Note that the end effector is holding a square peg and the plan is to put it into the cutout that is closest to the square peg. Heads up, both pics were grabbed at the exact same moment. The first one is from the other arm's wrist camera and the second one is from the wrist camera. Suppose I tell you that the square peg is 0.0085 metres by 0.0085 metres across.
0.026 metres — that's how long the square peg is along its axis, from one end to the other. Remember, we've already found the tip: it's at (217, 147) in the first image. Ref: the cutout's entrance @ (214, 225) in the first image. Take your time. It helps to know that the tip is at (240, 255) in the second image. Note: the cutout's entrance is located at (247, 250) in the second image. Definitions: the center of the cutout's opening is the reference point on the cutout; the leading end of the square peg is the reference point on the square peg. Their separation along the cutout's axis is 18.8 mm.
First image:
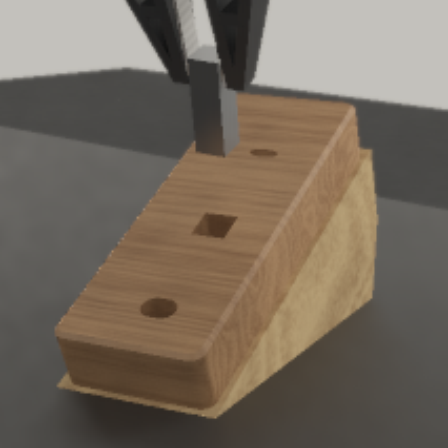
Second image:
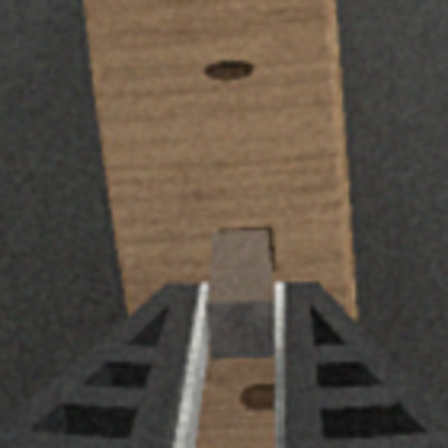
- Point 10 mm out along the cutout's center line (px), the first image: (208, 194)
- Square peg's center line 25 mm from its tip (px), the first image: (210, 58)
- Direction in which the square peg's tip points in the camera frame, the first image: [0.06, 0.79, 0.62]
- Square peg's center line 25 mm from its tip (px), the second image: (242, 326)
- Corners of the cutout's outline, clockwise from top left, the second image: (218, 229), (272, 225), (276, 271), (223, 274)
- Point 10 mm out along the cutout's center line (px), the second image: (246, 277)
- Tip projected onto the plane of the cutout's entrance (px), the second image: (244, 206)
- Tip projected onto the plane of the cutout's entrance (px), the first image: (229, 205)
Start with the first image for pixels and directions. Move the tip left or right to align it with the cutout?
Left
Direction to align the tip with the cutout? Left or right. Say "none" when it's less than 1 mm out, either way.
Left
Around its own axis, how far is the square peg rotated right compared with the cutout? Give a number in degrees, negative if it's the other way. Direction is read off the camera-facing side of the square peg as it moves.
-3
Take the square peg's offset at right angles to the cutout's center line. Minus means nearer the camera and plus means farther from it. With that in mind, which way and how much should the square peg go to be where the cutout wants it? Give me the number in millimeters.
-8 mm
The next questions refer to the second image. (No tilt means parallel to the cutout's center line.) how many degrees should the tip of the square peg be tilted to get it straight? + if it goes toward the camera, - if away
+6°
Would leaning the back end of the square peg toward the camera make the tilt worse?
Yes
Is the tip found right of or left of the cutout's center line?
Left
